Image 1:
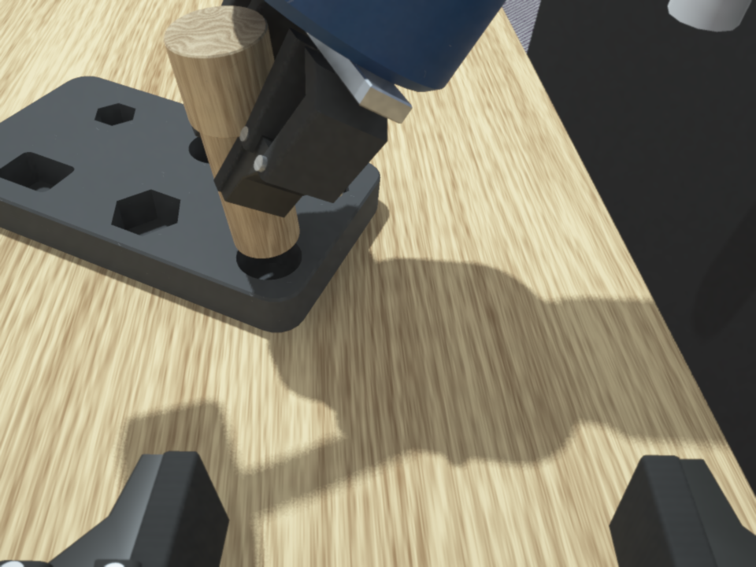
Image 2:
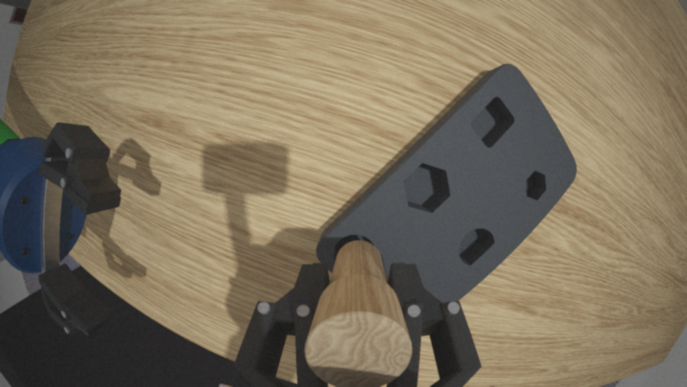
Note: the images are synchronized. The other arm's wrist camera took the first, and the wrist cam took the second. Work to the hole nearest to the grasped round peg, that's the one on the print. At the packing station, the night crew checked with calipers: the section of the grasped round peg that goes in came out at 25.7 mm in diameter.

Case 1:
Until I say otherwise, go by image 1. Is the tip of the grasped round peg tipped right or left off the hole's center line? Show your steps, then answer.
Tip at [266, 234]
50 mm back along its center line: [239, 125]
If it were straight, that would be at [258, 121]
The difference has a component of 19.6 px left
At about 3.1 px/mm, that's 19.6 / 3.1 = 6.3 mm
Its back end leans asin(6.3 / 50) = 7° that way, so its tip points right
Answer: Right

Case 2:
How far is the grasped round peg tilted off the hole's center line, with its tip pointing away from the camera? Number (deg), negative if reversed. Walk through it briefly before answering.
Tip at [266, 234]
50 mm back along its center line: [239, 125]
If it were straight, that would be at [258, 121]
The difference has a component of 2.5 px towards the camera
At about 1.69 px/mm, that's 2.5 / 1.69 = 1.5 mm
Its back end leans asin(1.5 / 50) = 2° that way, so its tip points away from the camera
Answer: 2

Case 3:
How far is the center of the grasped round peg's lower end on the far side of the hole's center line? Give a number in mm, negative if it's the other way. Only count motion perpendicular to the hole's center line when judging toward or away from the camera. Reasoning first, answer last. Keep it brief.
Image 1: tip at [266, 234], hole at [269, 256]
Image 2: tip at [358, 262], hole at [354, 254]
Let g be the gap along the axis, d the offset away from image 1's camera, and s the offset to the right in image 1
s ≈ -0.4 mm
In image 1 it looks 8.7 mm out along the axis: 0.72 g + 0.7 d = 8.7
In image 2 it looks 2.3 mm across the axis (right is positive): 0.98 d - 0.21 s = 2.3
Solving: g = 9.9 mm, d = 2.3 mm
Answer: 2.3
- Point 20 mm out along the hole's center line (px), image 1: [266, 218]
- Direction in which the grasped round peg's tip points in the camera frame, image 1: [0.04, 0.65, 0.76]
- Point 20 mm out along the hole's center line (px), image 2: [354, 270]
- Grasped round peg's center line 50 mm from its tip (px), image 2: [358, 303]
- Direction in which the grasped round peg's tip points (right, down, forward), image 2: [0.06, -0.07, 1.00]
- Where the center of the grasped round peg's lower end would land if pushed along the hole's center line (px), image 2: [358, 254]
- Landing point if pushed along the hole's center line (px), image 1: [267, 252]

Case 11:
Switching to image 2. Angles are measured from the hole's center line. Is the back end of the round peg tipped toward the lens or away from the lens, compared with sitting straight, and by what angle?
Toward the lens, 7°

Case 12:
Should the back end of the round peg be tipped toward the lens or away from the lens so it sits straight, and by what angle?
Away from the lens, 7°
